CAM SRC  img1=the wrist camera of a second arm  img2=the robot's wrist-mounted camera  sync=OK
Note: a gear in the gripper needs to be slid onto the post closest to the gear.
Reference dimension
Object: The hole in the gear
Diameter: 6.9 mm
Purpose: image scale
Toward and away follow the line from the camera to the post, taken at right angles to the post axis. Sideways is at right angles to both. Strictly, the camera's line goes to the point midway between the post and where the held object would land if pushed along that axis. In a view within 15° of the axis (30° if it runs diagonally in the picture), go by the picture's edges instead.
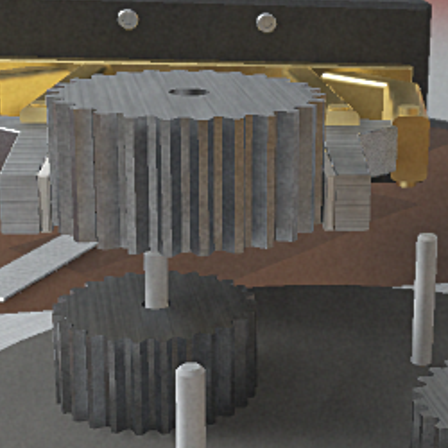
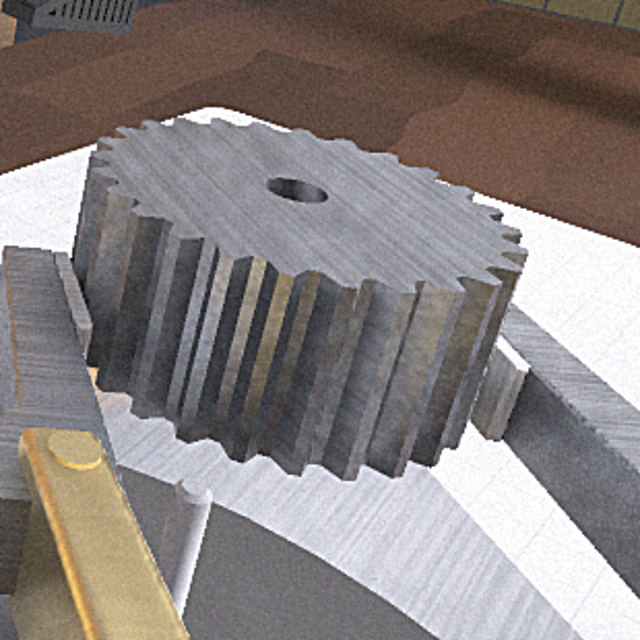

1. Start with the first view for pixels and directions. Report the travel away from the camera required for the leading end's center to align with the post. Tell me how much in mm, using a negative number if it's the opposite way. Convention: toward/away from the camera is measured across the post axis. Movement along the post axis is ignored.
-7.2
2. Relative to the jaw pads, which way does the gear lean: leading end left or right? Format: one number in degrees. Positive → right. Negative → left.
0.0
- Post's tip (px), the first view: [190, 366]
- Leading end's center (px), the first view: [190, 214]
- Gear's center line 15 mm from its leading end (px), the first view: [189, 130]
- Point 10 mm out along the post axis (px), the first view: [189, 313]
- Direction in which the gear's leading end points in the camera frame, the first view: [-0.05, 0.96, 0.27]
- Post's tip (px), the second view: [194, 486]
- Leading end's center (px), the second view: [252, 353]
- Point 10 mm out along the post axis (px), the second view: [210, 425]
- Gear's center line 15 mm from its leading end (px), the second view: [282, 243]
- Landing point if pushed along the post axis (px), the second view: [208, 523]
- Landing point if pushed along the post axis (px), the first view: [192, 350]
